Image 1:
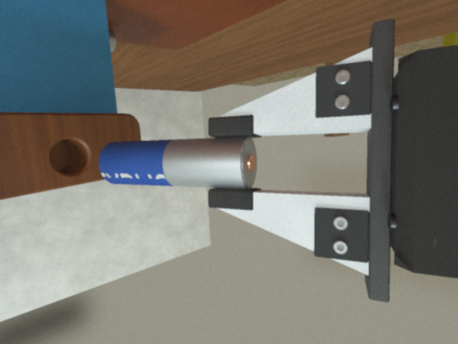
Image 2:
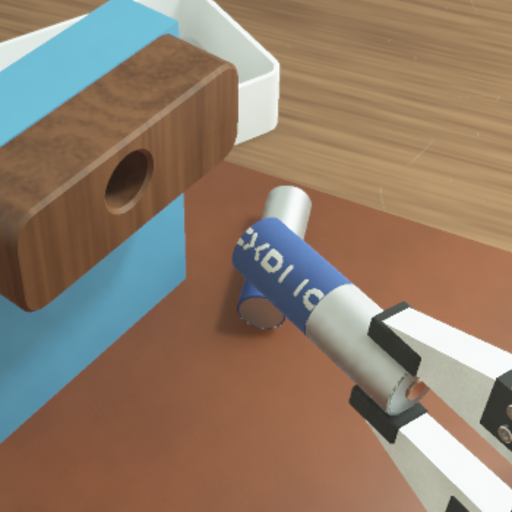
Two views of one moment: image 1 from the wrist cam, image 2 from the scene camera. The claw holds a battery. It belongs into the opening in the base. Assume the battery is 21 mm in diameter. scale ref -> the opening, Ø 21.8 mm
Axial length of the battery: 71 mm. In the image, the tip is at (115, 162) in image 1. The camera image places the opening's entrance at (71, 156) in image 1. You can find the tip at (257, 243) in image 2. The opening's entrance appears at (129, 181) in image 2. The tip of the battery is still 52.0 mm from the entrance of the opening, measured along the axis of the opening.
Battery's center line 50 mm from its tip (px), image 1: (205, 162)
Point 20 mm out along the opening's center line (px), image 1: (88, 157)
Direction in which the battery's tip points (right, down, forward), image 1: [-0.93, -0.01, 0.38]
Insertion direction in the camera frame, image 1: [-0.81, -0.06, 0.58]
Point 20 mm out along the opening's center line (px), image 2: (174, 207)
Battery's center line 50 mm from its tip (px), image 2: (365, 342)
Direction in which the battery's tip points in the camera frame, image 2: [-0.59, -0.53, 0.61]
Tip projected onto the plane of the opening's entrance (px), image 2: (135, 174)
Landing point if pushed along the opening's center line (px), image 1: (66, 159)
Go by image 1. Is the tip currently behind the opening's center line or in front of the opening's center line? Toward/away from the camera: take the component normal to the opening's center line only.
In front
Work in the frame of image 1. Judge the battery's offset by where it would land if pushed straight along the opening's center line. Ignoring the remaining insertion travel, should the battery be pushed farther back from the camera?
Yes.
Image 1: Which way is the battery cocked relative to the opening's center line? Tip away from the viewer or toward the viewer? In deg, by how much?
Toward, 13°
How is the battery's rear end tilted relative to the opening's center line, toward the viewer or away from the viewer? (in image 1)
Away
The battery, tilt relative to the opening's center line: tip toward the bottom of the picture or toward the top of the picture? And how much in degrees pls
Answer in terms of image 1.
Down, 3°
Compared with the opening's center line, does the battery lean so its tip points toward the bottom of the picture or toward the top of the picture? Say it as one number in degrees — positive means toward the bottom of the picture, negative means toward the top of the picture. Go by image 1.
3
